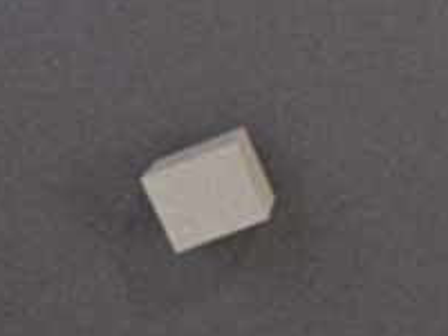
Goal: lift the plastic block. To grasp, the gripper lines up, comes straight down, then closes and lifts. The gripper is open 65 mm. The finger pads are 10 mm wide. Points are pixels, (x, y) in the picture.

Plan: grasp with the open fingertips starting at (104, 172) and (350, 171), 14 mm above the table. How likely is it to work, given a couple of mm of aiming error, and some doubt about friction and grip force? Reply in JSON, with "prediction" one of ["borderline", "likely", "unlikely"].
{"prediction": "likely"}
